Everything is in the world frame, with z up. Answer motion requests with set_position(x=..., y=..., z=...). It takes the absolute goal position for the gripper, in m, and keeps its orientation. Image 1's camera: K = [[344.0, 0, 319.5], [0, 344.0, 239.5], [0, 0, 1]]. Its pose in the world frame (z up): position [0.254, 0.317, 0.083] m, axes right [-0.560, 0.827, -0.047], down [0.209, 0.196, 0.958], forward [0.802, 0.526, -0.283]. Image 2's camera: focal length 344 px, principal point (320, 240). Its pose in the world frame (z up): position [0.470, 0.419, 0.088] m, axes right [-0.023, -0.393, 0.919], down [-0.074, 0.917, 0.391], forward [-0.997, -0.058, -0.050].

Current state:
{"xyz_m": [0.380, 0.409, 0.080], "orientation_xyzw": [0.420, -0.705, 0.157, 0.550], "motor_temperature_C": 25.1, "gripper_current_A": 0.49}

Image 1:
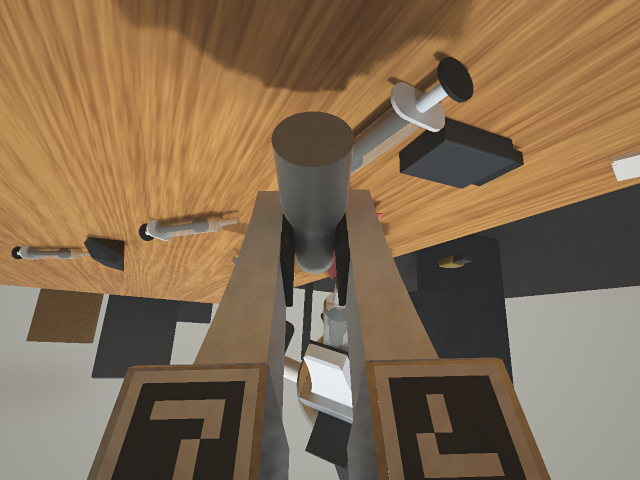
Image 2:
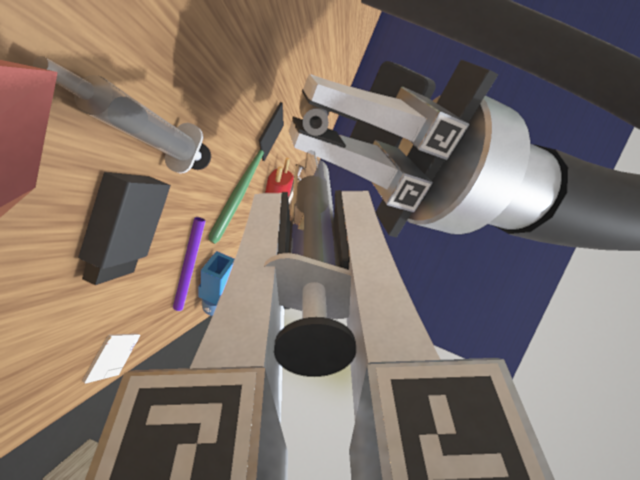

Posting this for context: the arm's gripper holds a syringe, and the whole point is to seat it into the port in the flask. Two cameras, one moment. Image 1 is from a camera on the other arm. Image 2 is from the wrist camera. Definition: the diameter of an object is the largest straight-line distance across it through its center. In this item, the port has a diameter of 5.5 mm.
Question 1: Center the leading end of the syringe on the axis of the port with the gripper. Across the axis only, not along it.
set_position(x=0.385, y=0.402, z=0.080)
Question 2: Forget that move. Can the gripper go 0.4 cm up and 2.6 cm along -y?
set_position(x=0.380, y=0.383, z=0.084)
